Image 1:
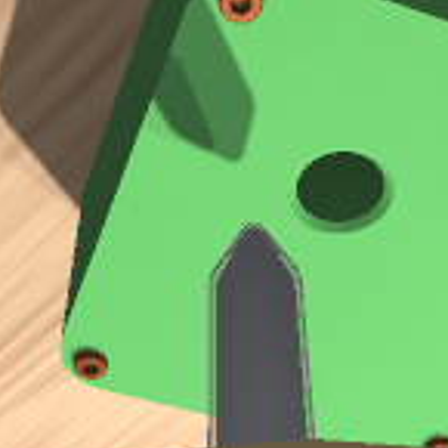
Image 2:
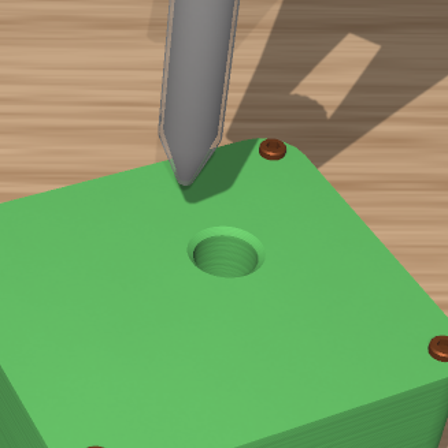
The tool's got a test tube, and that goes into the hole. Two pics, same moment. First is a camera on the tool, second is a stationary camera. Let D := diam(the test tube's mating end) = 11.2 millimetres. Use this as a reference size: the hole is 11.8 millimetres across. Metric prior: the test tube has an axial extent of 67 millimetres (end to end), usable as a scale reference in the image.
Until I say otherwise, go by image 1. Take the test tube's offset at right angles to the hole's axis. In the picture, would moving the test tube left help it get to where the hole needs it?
No
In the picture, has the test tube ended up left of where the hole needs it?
Yes
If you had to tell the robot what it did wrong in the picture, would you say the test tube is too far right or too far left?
I'd say it's too far left.
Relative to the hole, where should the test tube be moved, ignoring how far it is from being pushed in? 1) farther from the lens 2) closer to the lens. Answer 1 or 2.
1
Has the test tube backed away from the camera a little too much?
No
